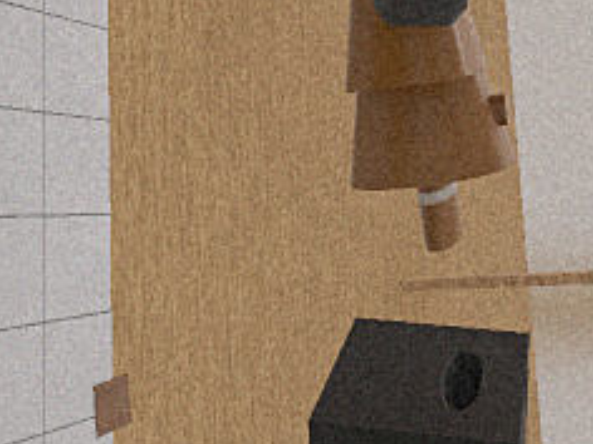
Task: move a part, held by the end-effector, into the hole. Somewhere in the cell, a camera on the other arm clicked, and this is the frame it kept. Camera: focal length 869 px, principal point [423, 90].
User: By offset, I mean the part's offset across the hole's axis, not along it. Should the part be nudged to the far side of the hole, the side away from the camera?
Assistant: No
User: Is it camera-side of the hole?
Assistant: No.
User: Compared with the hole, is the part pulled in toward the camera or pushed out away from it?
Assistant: Pushed out
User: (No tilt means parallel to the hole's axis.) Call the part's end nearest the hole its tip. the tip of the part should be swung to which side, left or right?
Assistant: left
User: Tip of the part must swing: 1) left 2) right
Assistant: 1
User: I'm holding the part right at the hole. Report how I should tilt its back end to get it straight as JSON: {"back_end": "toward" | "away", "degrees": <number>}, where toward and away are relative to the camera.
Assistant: {"back_end": "toward", "degrees": 13}
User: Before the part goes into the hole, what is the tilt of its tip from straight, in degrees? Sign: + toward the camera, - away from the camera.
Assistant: +13°
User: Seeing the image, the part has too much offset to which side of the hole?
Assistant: The left
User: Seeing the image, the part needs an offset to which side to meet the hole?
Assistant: The right
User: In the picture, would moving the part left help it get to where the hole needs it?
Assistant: No
